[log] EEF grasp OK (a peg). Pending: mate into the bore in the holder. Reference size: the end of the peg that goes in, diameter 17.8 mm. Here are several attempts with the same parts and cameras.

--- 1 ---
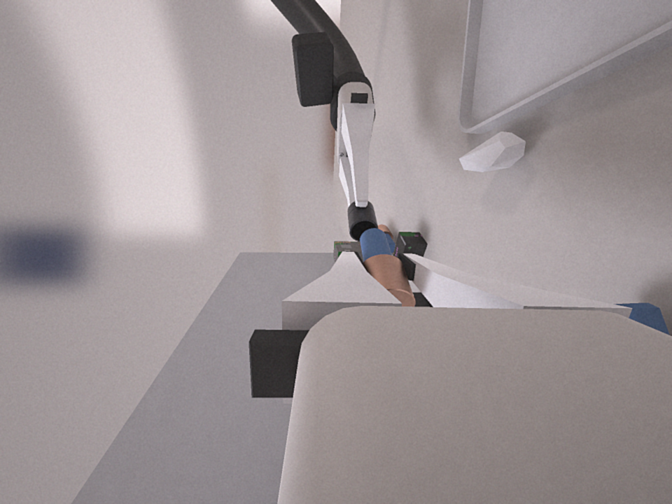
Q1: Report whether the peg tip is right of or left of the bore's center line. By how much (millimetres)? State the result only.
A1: Right, 6 mm

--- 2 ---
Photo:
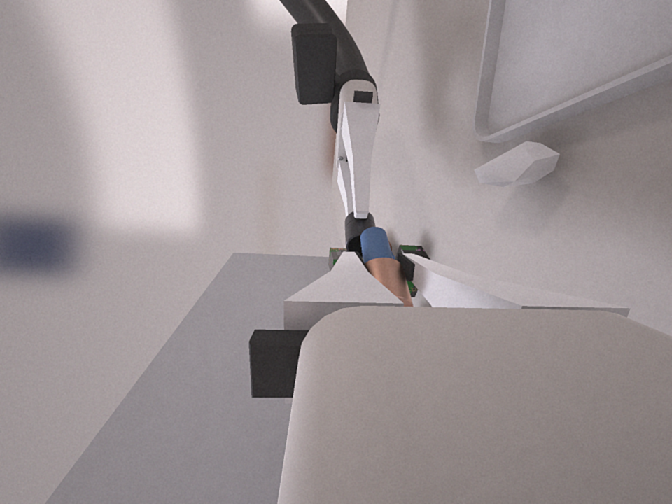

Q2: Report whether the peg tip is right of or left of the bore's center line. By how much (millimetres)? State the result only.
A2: Right, 9 mm

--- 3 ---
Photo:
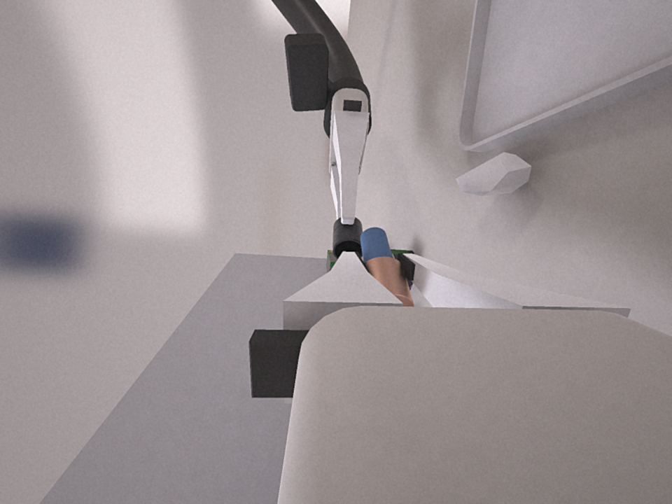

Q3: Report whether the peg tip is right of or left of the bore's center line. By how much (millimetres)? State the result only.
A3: Right, 18 mm

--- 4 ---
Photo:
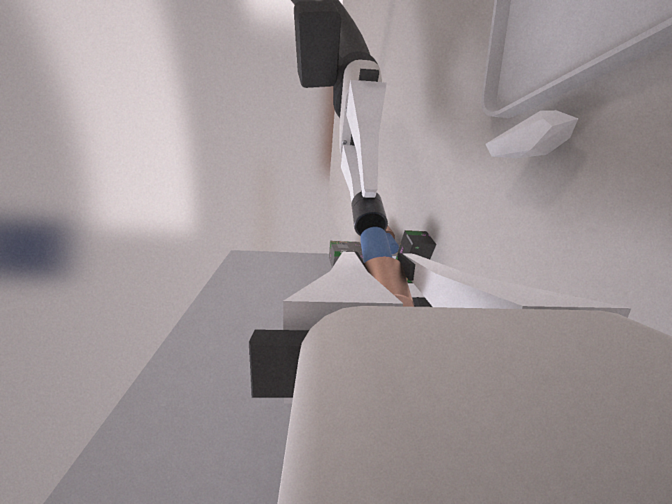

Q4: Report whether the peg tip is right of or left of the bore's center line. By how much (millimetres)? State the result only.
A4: 0 mm

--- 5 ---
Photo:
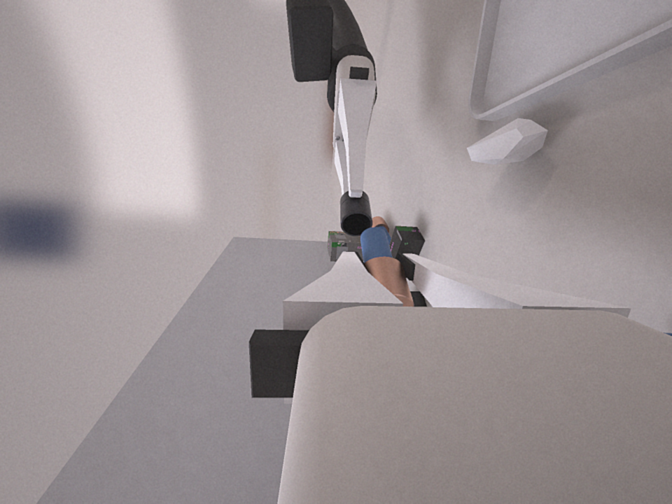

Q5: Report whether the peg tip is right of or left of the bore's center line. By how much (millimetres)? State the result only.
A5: Right, 11 mm

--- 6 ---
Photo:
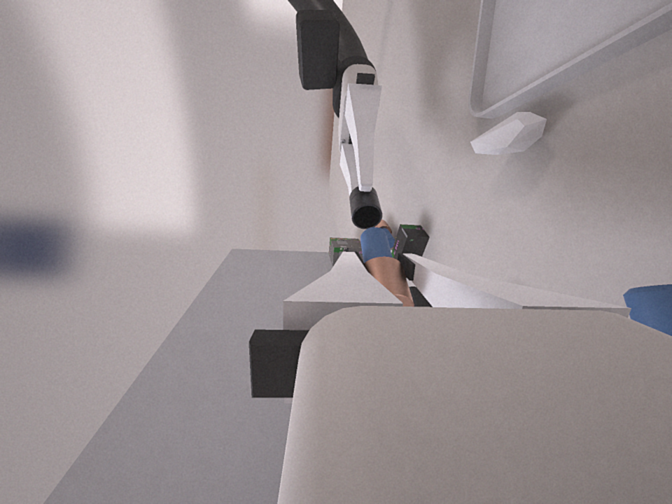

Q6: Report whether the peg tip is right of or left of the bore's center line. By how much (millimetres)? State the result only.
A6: Right, 2 mm

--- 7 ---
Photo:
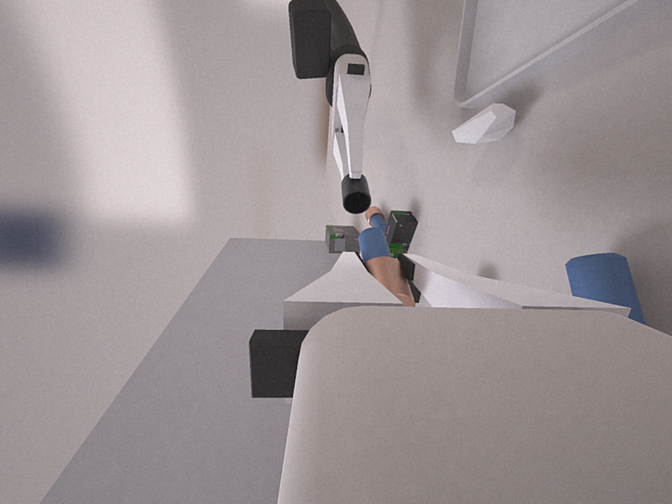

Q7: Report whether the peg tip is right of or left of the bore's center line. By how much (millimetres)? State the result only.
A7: Right, 6 mm

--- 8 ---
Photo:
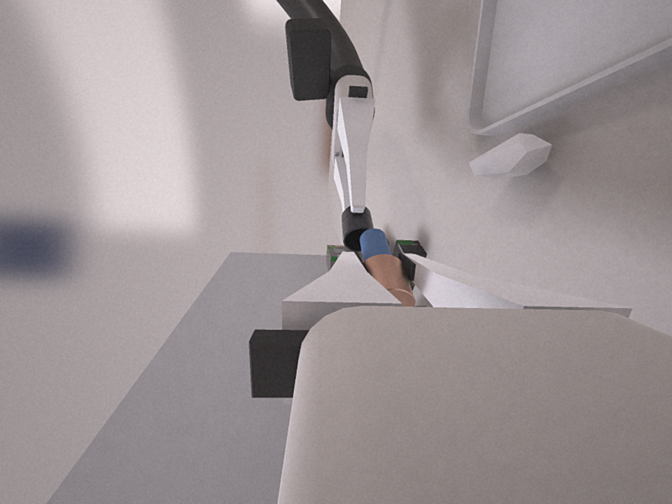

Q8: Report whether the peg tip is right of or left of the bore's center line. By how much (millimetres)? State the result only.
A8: Right, 9 mm
